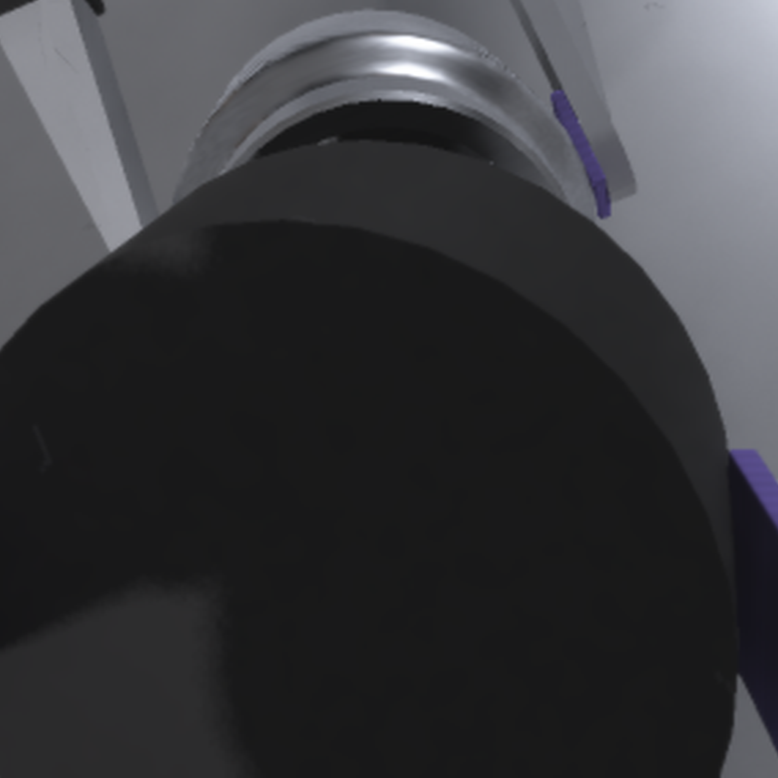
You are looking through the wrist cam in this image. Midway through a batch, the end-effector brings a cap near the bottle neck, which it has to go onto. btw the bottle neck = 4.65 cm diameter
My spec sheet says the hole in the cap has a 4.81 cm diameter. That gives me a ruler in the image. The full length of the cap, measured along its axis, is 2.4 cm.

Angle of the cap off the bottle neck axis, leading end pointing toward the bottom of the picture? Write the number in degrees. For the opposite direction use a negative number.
-4

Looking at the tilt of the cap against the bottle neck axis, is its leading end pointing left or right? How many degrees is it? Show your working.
Leading end at (381, 468)
20 mm back along its center line: (319, 594)
If it were straight, that would be at (391, 580)
The difference has a component of 71.2 px left
At about 15.63 px/mm, that's 71.2 / 15.63 = 4.6 mm
Its back end leans asin(4.6 / 20) = 13° that way, so its leading end points right
Answer: right, 13°

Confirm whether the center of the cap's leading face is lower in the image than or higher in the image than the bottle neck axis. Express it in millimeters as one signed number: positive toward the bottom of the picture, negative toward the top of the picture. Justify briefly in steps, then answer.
Leading end at (381, 468), bottle neck at (388, 289)
Gap along the axis ≈ 61.9 mm
Pushed straight on, it lands at (365, 277)
Its miss has a component of 11.9 px toward the top of the picture
Scale that way ≈ 8.47 px/mm
Offset = 11.9 / 8.47 = 1.4 mm
Answer: -1.4

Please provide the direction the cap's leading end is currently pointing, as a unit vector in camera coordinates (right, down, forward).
[0.27, -0.14, 0.95]
